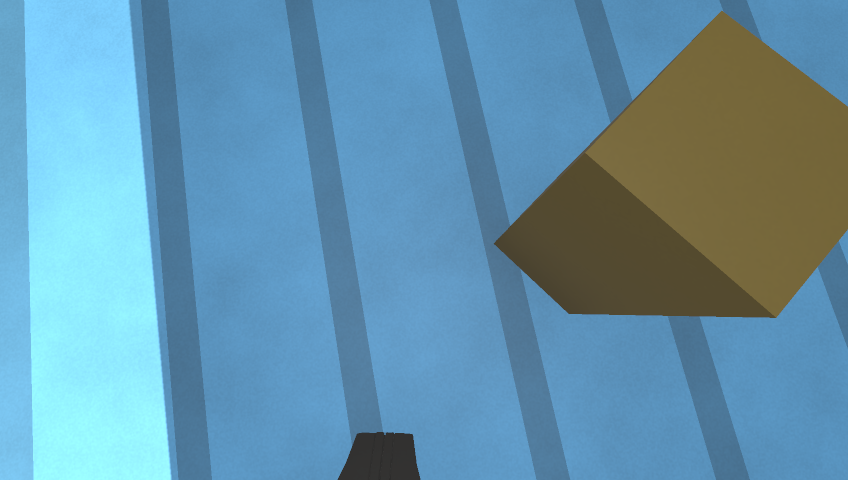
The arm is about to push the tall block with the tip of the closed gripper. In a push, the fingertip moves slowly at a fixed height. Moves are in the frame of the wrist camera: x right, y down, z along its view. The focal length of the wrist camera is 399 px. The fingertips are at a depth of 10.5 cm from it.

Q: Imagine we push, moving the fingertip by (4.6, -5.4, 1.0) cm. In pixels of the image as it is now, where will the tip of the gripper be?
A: (550, 236)

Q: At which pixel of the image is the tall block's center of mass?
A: (617, 216)

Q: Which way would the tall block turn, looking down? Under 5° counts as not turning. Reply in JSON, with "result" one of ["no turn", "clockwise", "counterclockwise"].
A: {"result": "clockwise"}
